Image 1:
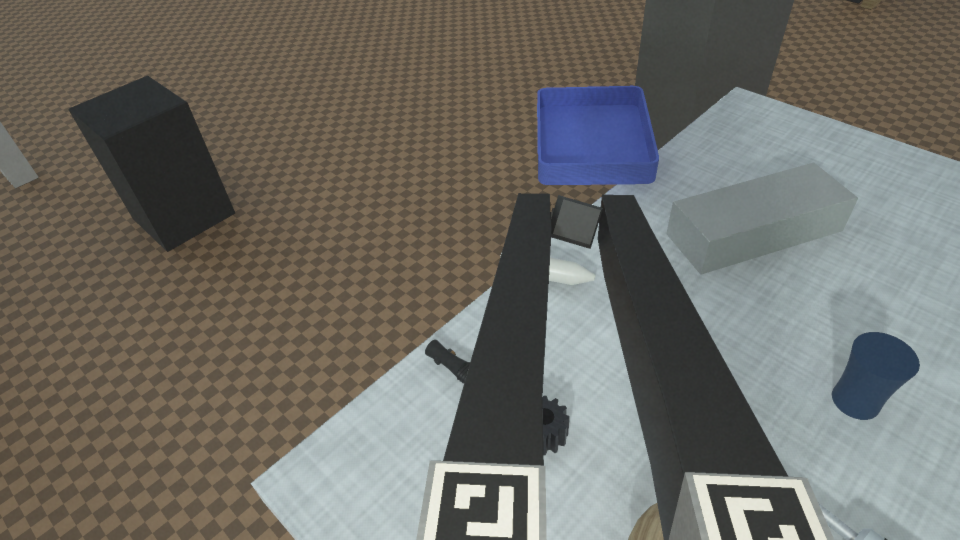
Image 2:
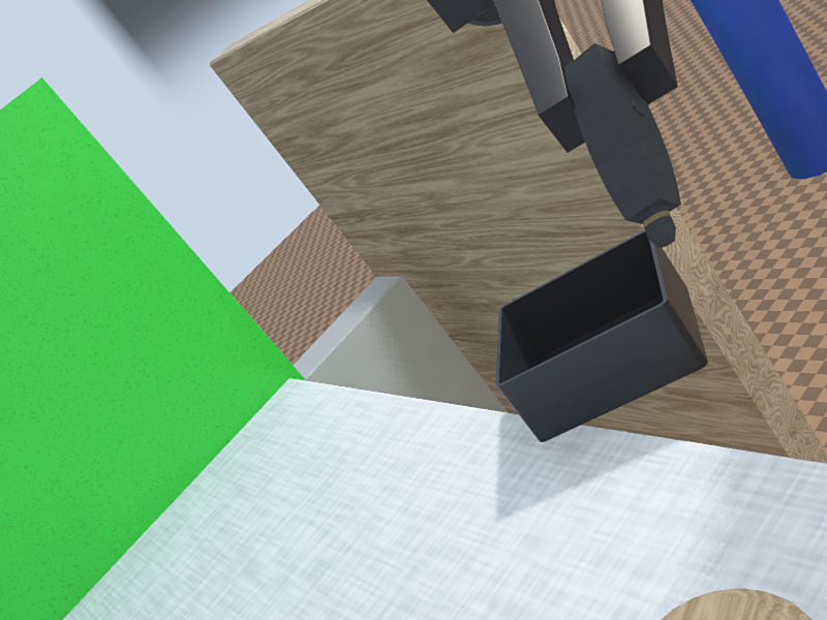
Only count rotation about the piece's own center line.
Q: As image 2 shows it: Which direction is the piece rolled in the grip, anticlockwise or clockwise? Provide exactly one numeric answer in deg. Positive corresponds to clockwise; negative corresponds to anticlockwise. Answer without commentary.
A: -15
